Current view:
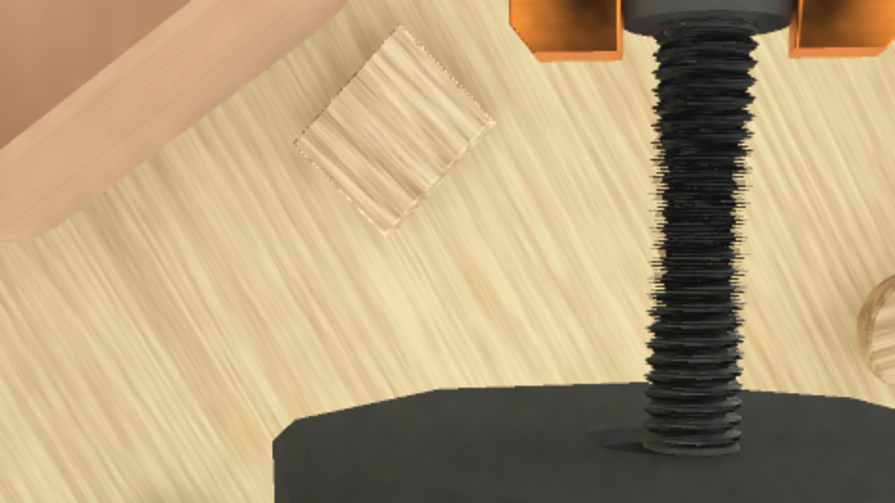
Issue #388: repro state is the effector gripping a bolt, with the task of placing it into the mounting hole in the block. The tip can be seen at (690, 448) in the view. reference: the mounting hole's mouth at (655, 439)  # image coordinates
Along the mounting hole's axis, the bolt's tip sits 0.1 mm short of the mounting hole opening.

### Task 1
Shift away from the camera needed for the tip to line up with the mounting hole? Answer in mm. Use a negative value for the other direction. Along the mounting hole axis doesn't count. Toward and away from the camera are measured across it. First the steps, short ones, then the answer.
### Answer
Tip at (690, 448), mounting hole at (655, 439)
Gap along the axis ≈ 0.1 mm
Pushed straight in, it lands at (690, 451)
Its miss has a component of 10.4 px closer to the camera
Scale that way ≈ 2.99 px/mm
Offset = 10.4 / 2.99 = 3.5 mm
So: 3.5
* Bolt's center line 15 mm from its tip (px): (700, 193)
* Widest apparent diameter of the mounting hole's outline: 119 px
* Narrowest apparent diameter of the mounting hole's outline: 21 px
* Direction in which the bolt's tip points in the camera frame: [0.00, 0.98, 0.20]
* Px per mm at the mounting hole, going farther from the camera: 2.9
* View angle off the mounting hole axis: 80 degrees
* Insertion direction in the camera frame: [0.00, 0.98, 0.20]
